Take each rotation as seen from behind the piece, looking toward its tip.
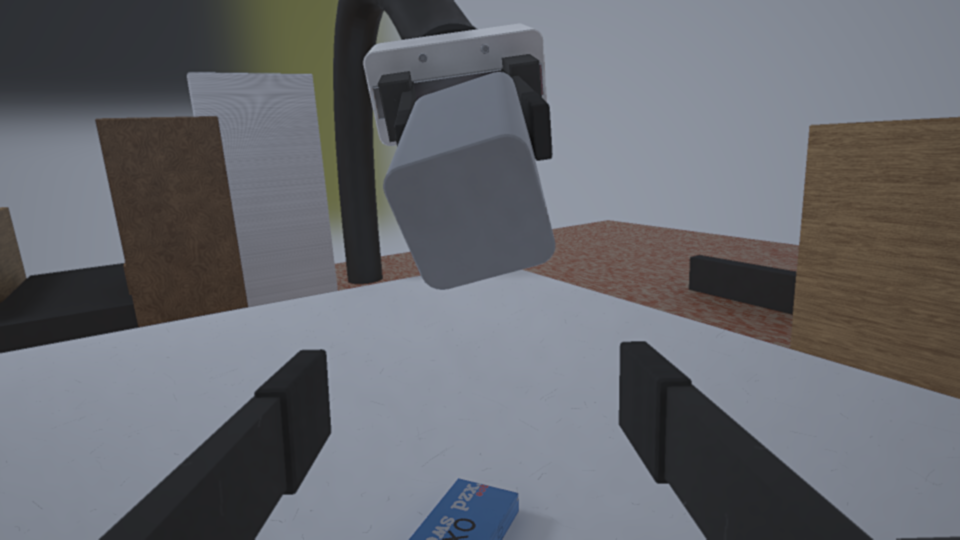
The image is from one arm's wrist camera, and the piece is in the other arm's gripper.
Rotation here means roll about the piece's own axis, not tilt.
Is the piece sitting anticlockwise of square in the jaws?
No
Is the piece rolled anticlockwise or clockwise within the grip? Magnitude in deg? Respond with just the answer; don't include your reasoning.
Clockwise, 11°
